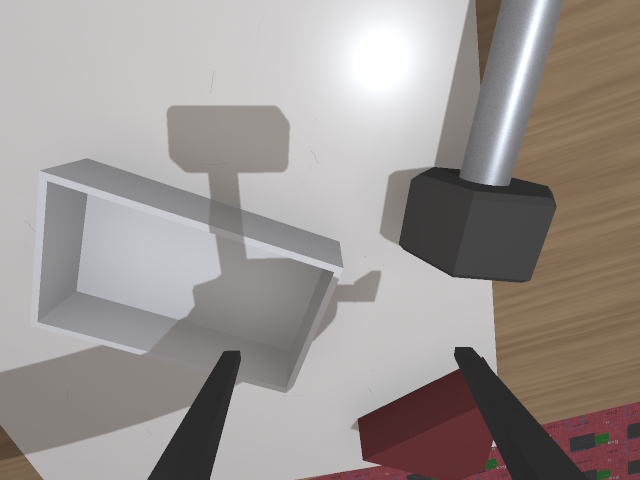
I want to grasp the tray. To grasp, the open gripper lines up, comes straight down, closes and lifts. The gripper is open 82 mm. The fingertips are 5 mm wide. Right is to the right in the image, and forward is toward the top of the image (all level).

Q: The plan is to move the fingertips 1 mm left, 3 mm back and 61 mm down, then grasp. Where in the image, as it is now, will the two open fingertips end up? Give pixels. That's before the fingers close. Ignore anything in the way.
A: (261, 284) and (411, 281)

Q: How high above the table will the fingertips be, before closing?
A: 41 mm

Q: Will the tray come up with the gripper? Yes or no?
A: No
